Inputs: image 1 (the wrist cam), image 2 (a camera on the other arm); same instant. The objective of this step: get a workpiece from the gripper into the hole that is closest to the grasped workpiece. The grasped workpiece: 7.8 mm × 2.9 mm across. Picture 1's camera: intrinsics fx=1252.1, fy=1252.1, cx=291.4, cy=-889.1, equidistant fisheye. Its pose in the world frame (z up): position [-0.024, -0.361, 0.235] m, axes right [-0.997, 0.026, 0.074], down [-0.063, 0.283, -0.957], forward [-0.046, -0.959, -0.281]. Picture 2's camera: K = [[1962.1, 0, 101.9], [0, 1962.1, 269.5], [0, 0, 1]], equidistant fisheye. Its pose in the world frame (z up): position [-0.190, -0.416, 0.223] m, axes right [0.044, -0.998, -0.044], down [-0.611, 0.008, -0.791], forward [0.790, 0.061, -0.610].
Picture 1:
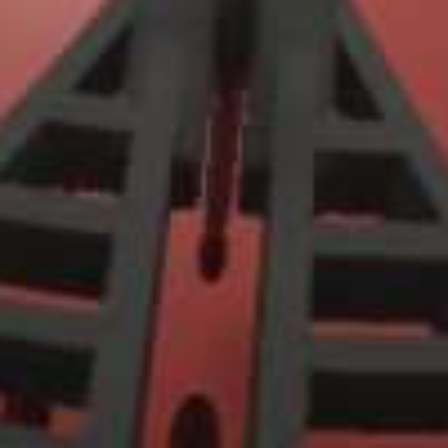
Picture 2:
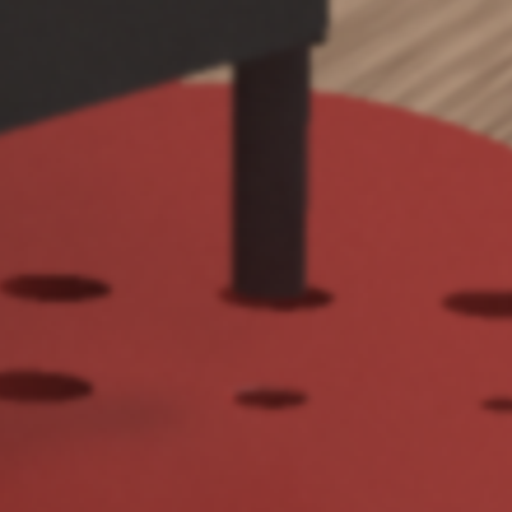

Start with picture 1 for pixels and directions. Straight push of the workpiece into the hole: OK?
Yes. It's lined up and straight, so slide it straight in.
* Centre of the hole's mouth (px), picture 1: [213, 253]
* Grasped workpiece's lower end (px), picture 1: [217, 210]
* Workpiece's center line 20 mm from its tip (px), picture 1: [224, 136]
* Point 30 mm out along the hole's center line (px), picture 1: [222, 154]
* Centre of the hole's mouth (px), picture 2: [267, 396]
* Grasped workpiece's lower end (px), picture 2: [268, 292]
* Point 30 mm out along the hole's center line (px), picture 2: [270, 170]
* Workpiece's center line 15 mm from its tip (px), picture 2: [270, 175]
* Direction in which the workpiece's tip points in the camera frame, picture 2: [0.04, 0.79, 0.61]
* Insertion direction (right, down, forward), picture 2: [0.04, 0.79, 0.61]
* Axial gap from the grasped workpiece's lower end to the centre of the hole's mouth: 14.5 mm
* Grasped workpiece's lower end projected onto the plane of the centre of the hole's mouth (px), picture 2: [267, 396]
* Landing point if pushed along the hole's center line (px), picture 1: [213, 254]
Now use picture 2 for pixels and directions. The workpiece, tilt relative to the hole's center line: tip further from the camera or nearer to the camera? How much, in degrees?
0.2 degrees further
